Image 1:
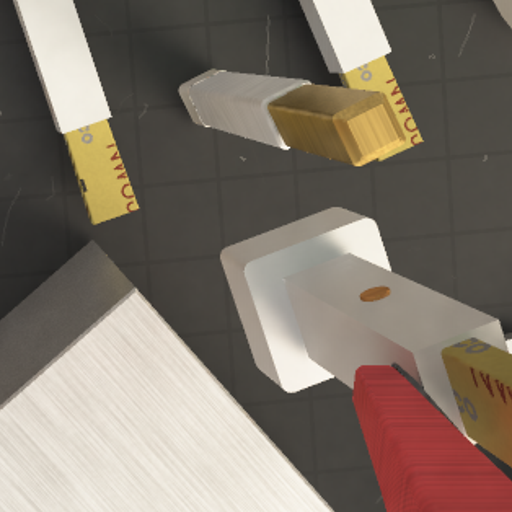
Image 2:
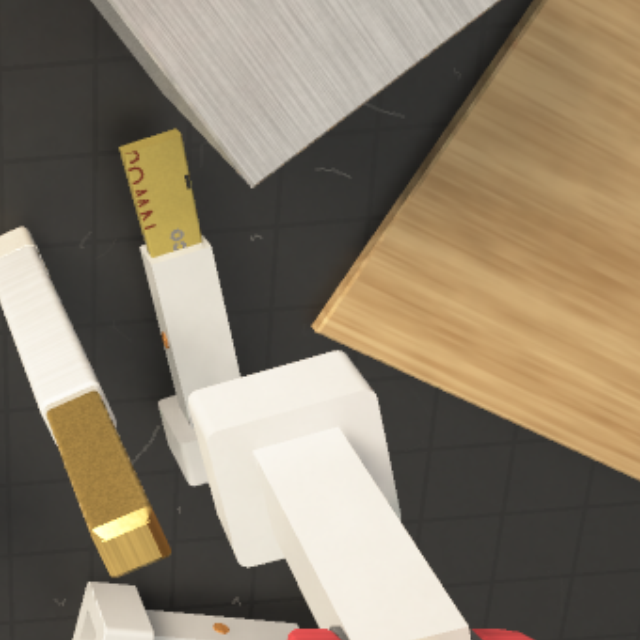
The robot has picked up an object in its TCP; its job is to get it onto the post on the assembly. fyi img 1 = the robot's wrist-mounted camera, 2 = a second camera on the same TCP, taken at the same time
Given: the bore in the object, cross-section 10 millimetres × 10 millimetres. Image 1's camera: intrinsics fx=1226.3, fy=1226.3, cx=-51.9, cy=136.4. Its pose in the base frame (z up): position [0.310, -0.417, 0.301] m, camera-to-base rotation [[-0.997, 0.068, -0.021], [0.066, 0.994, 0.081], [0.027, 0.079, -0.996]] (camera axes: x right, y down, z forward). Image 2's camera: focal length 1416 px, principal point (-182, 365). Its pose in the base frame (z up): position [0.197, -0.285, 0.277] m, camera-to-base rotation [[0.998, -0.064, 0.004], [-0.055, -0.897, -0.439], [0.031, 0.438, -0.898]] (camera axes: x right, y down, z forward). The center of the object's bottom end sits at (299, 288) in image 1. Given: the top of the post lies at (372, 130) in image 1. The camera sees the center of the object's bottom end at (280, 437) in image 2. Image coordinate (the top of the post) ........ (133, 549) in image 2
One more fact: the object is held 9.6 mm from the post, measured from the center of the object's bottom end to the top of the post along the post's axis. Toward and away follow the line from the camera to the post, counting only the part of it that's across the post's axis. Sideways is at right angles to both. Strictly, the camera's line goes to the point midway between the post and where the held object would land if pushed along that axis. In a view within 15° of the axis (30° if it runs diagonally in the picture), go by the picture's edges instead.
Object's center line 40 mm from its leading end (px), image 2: (385, 623)
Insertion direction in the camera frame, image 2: [-0.03, -0.44, 0.90]
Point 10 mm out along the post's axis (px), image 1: (397, 134)
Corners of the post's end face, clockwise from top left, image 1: (343, 120), (383, 99), (402, 139), (362, 160)
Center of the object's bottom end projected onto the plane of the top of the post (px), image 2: (256, 402)
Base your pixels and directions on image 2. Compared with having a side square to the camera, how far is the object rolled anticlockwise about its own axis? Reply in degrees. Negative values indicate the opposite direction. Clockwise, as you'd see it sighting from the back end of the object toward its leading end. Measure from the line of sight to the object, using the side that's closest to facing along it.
-13
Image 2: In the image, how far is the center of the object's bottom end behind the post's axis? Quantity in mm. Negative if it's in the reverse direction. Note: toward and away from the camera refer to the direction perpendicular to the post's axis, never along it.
-12.8
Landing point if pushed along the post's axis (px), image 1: (280, 276)
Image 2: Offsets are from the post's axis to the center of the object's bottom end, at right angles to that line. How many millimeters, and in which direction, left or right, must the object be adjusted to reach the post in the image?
23.8 mm, left
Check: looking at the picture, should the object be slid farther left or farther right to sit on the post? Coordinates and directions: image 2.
Farther left
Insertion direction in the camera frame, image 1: [-0.03, -0.08, 1.00]
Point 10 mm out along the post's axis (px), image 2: (151, 590)
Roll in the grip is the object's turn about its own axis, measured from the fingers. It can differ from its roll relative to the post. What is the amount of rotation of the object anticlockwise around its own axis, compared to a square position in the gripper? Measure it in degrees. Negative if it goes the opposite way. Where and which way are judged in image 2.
+20
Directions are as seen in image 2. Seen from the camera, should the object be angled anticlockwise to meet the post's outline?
Yes
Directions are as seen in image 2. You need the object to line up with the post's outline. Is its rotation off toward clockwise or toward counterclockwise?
It's off toward clockwise.
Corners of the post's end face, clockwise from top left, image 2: (101, 540), (148, 520), (165, 557), (119, 577)
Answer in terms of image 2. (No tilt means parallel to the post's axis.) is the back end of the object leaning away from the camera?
no
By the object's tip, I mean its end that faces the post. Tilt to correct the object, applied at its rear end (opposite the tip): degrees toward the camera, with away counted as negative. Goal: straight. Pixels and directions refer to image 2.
-2°
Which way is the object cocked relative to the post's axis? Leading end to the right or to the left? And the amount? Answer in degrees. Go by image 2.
Right, 3 degrees
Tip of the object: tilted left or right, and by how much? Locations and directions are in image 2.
Right by 3°
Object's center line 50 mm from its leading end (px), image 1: (468, 385)
